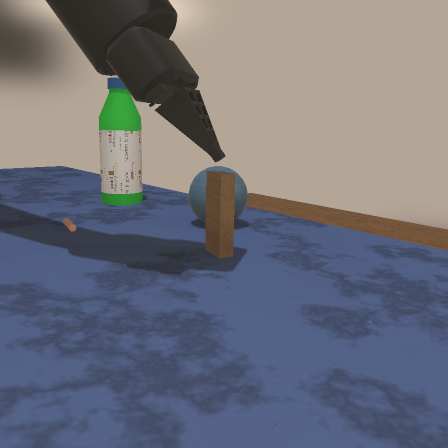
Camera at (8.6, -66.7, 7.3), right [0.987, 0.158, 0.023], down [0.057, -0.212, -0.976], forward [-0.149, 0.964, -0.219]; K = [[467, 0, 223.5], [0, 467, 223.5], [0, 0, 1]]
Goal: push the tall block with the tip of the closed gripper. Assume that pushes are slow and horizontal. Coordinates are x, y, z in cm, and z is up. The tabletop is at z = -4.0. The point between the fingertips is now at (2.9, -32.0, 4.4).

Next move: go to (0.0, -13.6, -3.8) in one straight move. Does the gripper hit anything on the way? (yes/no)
yes
